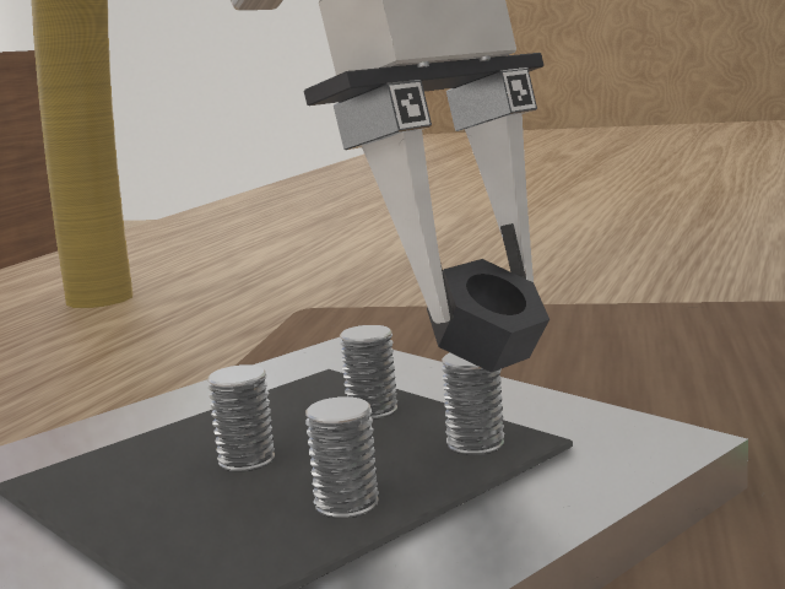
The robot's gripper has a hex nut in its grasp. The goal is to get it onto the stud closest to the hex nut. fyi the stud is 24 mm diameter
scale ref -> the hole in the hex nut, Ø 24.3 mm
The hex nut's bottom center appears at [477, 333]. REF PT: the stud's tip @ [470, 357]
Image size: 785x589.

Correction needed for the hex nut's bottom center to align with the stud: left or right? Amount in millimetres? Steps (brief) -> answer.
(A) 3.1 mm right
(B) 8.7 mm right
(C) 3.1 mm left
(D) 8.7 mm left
Bottom at [477, 333], stud at [470, 357]
Gap along the axis ≈ 10.5 mm
Pushed straight on, it lands at [478, 359]
Its miss has a component of 7.9 px right
Scale that way ≈ 2.54 px/mm
Offset = 7.9 / 2.54 = 3.1 mm
=> C
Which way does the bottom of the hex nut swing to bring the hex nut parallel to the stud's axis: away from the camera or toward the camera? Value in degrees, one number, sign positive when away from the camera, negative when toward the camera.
-22
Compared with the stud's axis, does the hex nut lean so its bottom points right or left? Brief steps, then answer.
Bottom at [477, 333]
20 mm back along its center line: [496, 294]
If it were straight, that would be at [474, 284]
The difference has a component of 20.3 px right
At about 2.63 px/mm, that's 20.3 / 2.63 = 7.7 mm
Its back end leans asin(7.7 / 20) = 23° that way, so its bottom points left
=> left
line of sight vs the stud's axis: 72°
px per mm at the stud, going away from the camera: 0.8
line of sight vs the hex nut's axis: 55°
